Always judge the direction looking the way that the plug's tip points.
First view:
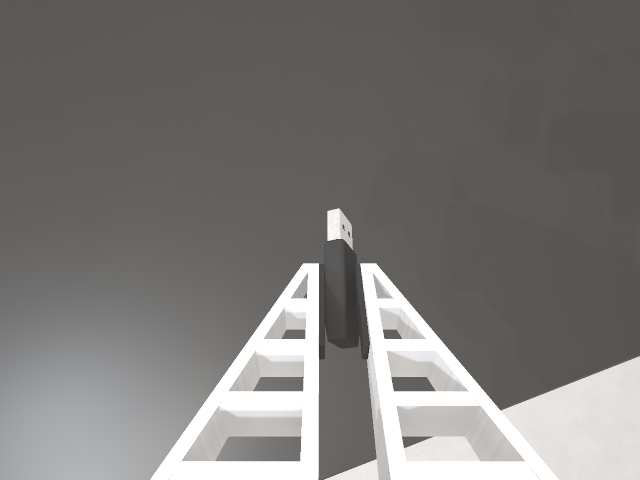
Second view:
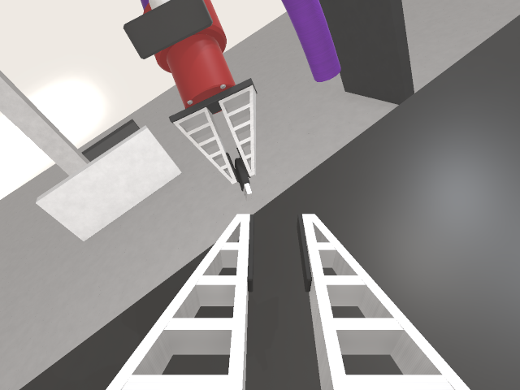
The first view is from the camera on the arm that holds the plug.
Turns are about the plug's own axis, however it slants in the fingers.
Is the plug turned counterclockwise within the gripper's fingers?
Yes
